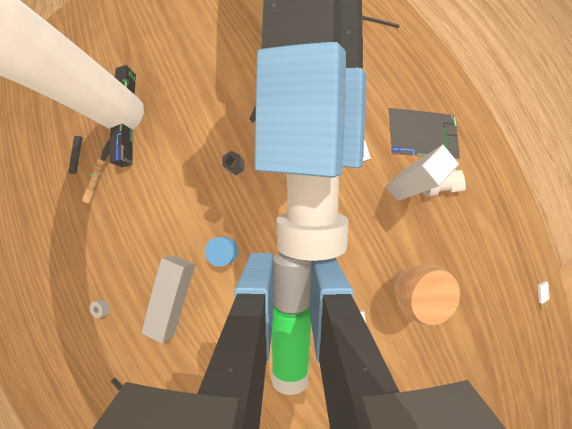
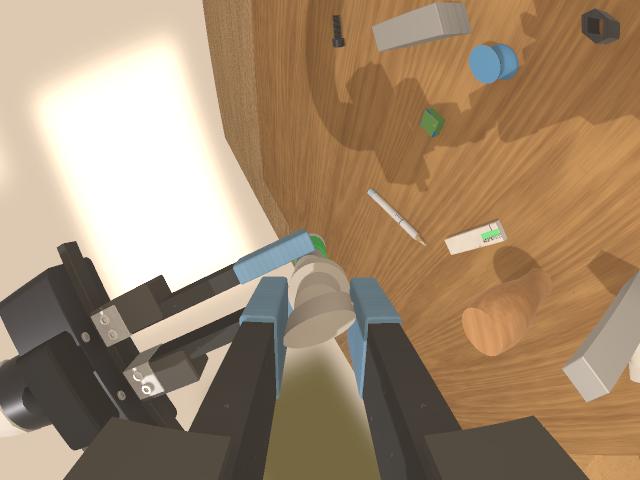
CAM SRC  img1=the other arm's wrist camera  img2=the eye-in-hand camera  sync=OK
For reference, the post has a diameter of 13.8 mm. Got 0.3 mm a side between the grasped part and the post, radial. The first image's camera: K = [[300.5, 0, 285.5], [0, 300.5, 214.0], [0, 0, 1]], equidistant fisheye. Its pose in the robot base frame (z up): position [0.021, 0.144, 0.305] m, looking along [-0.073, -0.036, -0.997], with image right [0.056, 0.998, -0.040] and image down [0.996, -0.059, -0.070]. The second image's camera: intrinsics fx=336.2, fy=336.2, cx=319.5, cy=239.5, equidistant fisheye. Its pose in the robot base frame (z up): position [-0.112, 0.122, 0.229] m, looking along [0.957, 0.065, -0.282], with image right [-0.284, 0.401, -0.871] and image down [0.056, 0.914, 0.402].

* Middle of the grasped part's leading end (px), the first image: (312, 247)
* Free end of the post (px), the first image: (292, 253)
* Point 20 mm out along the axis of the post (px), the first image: (293, 198)
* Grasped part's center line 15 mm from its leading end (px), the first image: (312, 206)
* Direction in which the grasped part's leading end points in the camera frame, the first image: [0.01, 0.96, 0.26]
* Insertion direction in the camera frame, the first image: [-0.01, 0.97, 0.26]
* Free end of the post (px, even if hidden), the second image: (310, 271)
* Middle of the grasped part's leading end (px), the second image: (319, 286)
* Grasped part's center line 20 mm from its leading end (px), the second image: (319, 300)
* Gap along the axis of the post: 2.1 mm
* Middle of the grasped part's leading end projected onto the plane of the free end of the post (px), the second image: (319, 284)
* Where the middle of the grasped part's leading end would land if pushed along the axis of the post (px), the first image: (311, 252)

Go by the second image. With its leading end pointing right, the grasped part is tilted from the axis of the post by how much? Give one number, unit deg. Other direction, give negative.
+0.5

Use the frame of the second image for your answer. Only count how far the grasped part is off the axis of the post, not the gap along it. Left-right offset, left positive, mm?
-3.8 mm

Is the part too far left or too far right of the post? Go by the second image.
right
